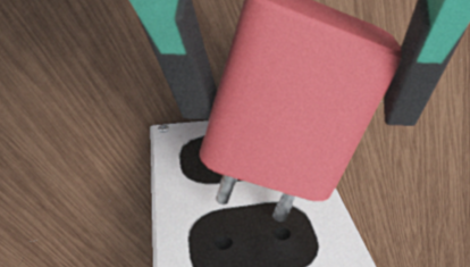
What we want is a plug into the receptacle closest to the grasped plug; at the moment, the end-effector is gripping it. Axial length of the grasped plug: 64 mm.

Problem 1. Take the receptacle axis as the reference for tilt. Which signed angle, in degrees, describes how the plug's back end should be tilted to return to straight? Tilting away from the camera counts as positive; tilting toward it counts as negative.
-4.5°

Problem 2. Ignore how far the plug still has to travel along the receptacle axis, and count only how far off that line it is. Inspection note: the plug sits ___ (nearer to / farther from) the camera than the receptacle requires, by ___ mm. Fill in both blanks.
Farther from, 6 mm

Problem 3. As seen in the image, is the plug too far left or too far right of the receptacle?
Too far left

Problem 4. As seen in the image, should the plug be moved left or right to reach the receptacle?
Right

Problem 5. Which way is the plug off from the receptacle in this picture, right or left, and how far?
Left, 1 mm

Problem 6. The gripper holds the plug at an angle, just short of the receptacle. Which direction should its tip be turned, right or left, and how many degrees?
Right, 17.1 degrees

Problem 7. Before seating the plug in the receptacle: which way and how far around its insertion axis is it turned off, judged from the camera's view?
clockwise 16.9°

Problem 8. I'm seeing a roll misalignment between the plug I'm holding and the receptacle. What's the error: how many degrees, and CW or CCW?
16.9° CW

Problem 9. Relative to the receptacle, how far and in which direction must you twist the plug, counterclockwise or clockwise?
Twist it 16.9° counterclockwise.
